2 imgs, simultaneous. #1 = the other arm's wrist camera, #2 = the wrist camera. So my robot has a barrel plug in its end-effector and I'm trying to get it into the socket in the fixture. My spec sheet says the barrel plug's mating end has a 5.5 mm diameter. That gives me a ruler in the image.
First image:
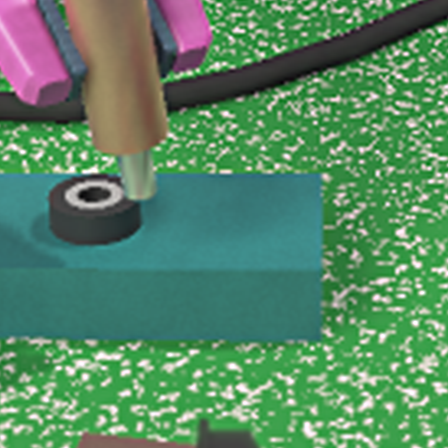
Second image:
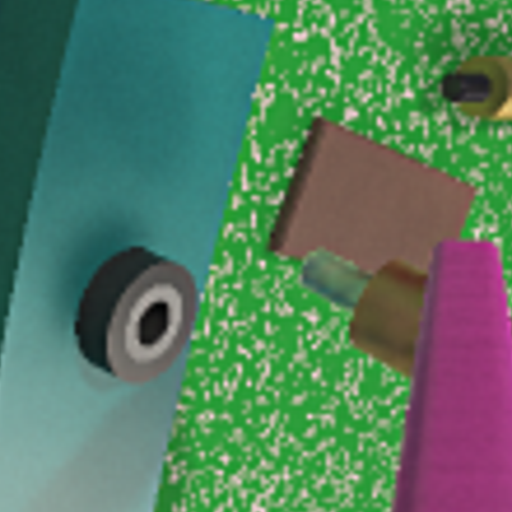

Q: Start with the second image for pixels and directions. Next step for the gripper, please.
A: Tilt the barrel plug's tail end 5.3 degrees up in the image and 5.4 degrees closer to the camera, pivoting on its tip. Shift the barrel plug 14.3 mm down in the image and 13.0 mm closer to the camera. Then guide it straight in.
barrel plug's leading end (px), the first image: (141, 195)
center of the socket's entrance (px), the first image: (94, 194)
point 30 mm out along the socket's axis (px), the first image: (84, 31)
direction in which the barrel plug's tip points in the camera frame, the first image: [0.16, 0.88, 0.45]
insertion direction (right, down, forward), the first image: [0.04, 0.91, 0.41]
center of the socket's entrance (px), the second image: (153, 323)
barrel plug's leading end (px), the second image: (308, 265)
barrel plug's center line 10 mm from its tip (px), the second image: (372, 300)
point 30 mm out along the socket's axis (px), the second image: (352, 419)
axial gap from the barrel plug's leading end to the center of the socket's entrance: 8.7 mm
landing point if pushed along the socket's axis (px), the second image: (256, 243)
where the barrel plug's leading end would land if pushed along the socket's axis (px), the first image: (143, 243)
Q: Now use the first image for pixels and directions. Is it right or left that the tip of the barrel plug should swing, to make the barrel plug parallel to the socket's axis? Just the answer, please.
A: left
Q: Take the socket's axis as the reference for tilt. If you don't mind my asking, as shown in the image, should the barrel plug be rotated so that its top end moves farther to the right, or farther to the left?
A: Its top end should move 7.1° farther to the right.
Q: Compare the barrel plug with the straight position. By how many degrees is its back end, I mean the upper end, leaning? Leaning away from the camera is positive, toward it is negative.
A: -2.7°
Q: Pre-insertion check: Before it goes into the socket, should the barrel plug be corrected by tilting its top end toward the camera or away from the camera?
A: Its top end should be tilted 2.7° away from the camera.
